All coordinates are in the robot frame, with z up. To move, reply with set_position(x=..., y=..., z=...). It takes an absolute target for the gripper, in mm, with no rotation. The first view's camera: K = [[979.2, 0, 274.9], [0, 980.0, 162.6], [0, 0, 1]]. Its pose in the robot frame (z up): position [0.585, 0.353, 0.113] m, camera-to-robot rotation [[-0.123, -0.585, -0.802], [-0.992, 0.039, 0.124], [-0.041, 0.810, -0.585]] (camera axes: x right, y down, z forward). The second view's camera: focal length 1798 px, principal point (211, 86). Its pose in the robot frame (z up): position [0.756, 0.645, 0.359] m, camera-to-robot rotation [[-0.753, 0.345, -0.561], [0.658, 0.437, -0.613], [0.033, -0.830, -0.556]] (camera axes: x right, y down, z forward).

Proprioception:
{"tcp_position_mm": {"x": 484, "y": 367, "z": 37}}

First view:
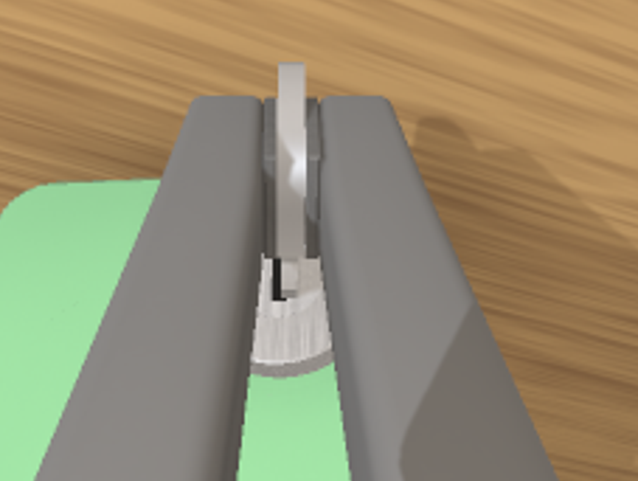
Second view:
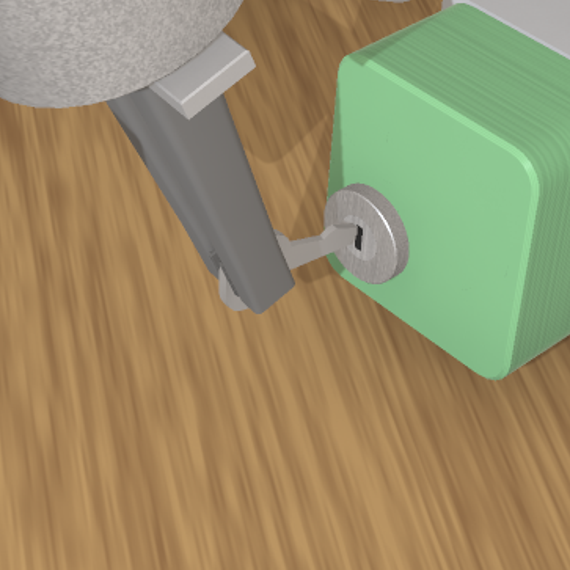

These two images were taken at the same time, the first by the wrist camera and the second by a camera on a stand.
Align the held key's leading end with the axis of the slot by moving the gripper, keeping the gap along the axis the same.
set_position(x=484, y=369, z=34)

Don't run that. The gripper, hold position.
set_position(x=484, y=367, z=37)
